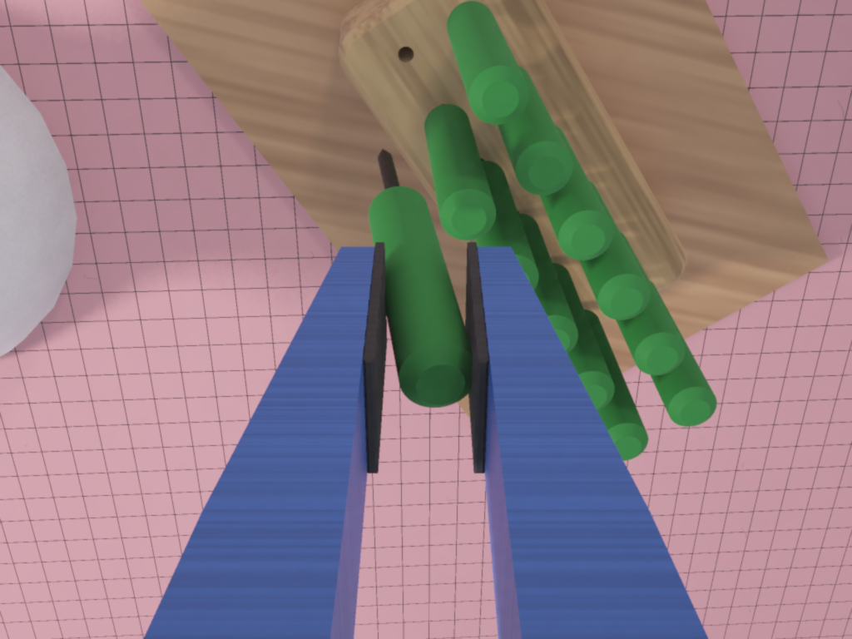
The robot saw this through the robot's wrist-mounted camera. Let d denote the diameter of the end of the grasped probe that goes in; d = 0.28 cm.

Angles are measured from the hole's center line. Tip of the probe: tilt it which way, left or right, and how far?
4° to the right

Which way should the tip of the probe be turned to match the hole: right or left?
Right

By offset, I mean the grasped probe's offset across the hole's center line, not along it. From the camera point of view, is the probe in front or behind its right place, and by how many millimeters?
Behind, 7.1 mm

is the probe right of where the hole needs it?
no

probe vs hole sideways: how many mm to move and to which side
6.9 mm, right

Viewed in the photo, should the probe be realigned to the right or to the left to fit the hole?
Right

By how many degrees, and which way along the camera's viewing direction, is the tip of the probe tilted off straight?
2° toward the camera
